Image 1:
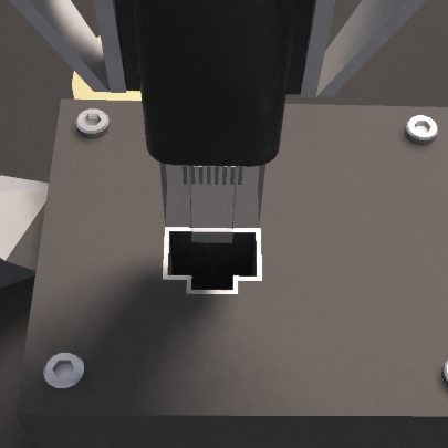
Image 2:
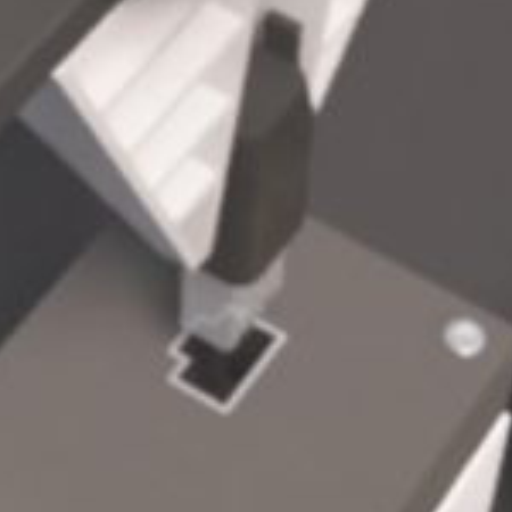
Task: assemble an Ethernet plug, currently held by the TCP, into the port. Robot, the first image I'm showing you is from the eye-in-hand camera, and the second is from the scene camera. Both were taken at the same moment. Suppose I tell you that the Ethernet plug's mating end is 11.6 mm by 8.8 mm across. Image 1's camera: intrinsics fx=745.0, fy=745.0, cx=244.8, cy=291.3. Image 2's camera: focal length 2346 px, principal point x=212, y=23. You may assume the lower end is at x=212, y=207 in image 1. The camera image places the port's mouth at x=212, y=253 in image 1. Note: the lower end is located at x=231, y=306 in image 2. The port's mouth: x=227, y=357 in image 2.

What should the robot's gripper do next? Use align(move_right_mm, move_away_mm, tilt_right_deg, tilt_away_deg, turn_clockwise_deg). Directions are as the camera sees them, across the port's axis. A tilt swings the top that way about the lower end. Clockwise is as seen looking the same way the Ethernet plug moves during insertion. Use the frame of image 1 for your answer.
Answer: align(0.1, -0.1, 0, 0, 0)
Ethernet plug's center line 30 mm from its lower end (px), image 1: x=214, y=13
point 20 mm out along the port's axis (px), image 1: x=213, y=161
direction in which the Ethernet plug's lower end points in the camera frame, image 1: [-0.05, 0.49, 0.87]
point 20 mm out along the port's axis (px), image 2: x=233, y=261
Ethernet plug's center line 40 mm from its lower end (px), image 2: x=245, y=91
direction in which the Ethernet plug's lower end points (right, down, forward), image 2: [-0.03, 0.66, 0.75]
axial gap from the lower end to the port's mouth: 10.8 mm
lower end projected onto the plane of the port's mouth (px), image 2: x=228, y=357
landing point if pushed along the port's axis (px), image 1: x=211, y=253
